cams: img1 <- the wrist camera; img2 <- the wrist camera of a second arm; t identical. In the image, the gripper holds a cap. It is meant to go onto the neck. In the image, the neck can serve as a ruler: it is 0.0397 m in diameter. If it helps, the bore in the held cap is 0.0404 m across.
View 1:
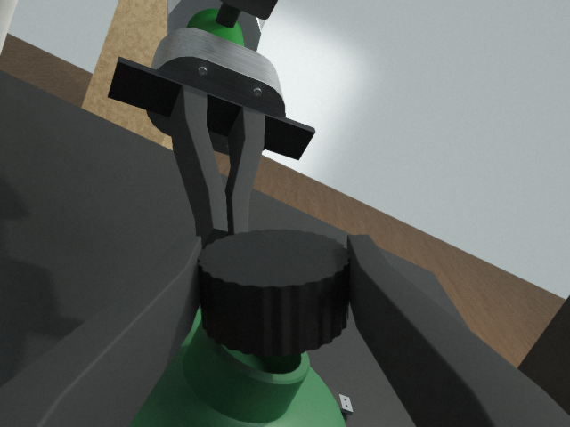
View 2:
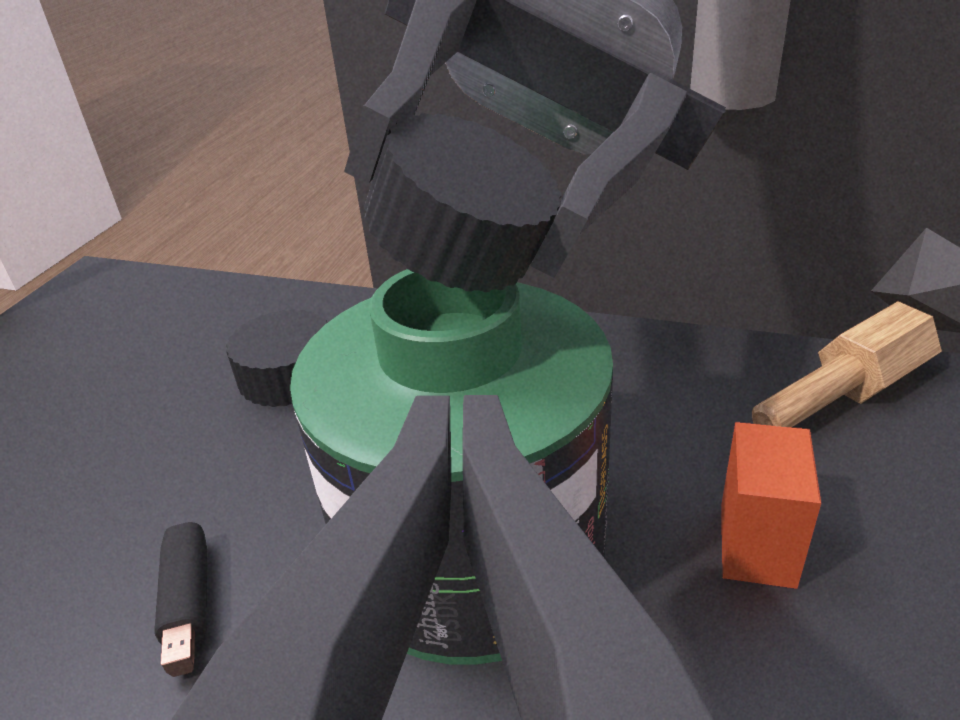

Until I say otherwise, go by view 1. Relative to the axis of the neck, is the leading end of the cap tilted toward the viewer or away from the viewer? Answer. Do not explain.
away

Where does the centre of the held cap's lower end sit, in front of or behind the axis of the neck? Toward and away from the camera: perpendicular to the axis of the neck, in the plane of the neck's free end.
in front

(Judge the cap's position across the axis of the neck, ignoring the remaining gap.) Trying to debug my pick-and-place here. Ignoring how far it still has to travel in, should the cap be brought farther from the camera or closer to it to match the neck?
Farther

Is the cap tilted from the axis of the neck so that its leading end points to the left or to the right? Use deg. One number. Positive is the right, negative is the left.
25

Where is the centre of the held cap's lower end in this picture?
(275, 314)

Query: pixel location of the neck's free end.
(257, 339)

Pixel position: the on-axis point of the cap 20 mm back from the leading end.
(274, 255)

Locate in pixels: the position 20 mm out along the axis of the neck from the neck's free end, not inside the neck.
(283, 290)

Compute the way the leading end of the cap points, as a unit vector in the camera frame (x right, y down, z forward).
[0.01, 0.95, 0.30]

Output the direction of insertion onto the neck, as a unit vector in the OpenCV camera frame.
[-0.43, 0.86, 0.26]

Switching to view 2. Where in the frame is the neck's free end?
(444, 296)

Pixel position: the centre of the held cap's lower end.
(448, 232)

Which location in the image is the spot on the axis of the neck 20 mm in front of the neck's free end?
(436, 227)

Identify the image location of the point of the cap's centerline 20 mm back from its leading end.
(476, 167)

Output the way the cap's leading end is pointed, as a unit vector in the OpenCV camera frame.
[-0.36, 0.67, 0.64]

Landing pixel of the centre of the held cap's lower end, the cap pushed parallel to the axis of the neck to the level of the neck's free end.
(453, 281)

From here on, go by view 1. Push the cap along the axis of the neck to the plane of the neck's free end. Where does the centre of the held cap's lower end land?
(255, 352)
